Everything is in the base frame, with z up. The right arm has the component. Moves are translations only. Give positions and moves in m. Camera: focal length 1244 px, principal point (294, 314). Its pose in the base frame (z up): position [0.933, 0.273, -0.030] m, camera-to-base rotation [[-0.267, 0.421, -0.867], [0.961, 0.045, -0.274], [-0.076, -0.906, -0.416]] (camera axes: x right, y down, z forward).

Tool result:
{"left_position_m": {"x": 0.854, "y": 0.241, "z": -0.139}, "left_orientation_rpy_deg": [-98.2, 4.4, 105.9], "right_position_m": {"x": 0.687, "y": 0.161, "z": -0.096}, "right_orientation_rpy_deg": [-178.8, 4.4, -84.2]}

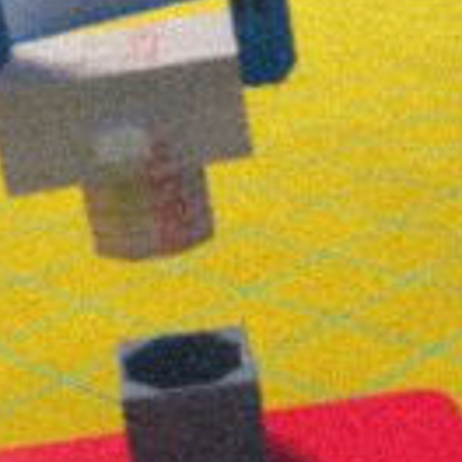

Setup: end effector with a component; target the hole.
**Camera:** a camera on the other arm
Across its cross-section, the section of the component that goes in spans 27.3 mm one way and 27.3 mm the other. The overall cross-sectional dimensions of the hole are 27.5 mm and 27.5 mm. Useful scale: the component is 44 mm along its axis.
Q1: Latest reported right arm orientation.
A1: [-178.8, 4.4, -84.2]
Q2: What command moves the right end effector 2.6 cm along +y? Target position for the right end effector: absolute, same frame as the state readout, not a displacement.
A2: {"x": 0.687, "y": 0.187, "z": -0.096}
